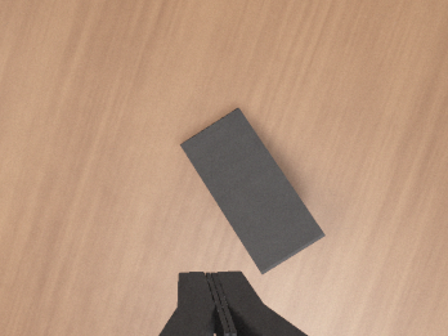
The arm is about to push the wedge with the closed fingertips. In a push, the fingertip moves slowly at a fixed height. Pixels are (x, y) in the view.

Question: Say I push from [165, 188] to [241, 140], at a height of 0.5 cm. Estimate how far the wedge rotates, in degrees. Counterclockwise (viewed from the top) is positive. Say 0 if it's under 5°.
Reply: -44
